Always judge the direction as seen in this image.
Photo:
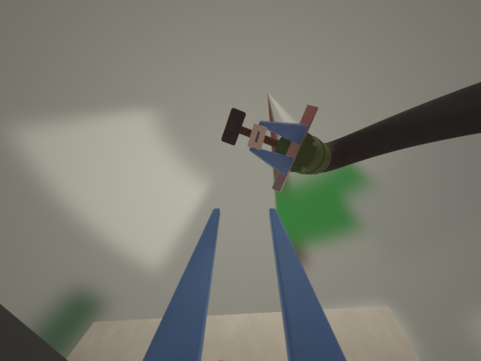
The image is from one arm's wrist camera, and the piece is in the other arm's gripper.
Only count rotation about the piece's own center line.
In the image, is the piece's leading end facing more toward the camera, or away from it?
toward
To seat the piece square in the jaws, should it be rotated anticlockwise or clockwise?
clockwise
